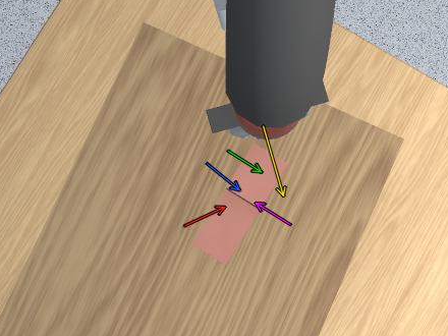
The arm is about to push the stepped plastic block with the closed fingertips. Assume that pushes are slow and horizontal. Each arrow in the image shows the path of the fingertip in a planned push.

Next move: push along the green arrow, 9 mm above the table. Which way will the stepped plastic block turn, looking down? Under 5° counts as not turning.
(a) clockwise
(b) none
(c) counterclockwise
a
